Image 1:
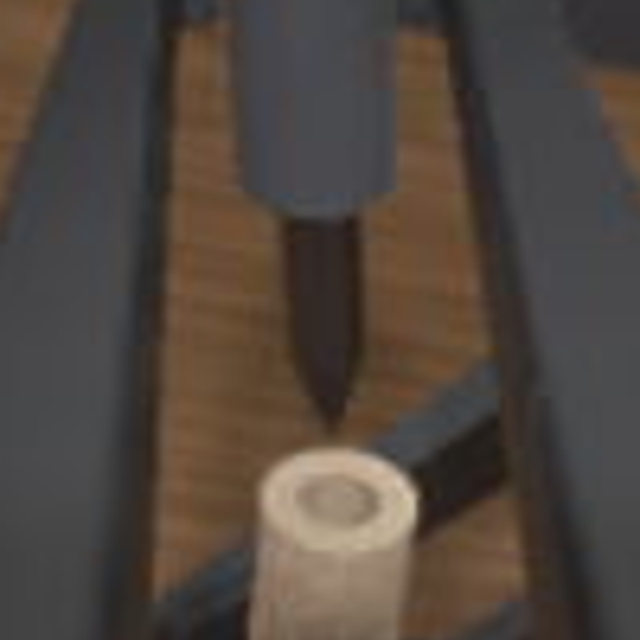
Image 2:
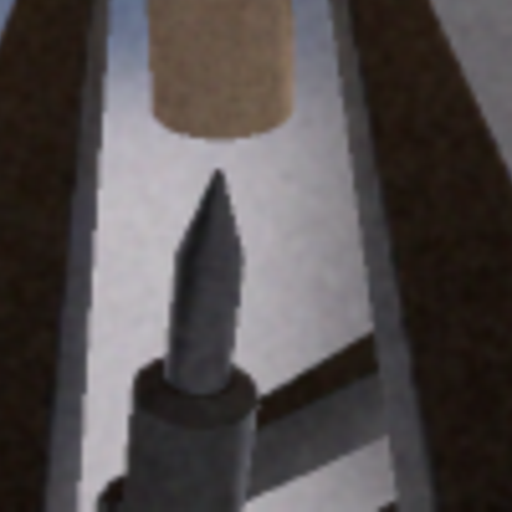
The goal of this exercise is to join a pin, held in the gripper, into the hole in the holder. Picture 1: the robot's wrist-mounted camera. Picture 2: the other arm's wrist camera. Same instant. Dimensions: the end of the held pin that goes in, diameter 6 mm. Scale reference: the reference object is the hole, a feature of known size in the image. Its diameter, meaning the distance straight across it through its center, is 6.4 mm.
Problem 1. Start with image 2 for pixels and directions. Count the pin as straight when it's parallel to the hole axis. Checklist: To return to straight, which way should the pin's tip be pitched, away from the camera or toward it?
The tip should be pitched 3° away from the camera.
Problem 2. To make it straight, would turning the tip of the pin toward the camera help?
No
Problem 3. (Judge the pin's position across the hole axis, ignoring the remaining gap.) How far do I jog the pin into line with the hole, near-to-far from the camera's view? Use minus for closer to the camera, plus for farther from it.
-1.1 mm
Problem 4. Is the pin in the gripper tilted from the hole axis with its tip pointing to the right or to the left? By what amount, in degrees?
right, 7°
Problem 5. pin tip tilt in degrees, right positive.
7
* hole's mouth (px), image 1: (339, 500)
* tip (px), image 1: (331, 437)
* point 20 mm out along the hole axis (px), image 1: (362, 303)
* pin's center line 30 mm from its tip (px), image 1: (313, 103)
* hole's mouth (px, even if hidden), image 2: (223, 107)
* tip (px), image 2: (218, 172)
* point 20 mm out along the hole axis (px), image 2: (230, 307)
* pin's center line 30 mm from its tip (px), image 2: (190, 437)
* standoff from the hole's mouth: 6.9 mm
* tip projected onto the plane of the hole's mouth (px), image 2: (216, 101)
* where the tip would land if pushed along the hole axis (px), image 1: (323, 502)
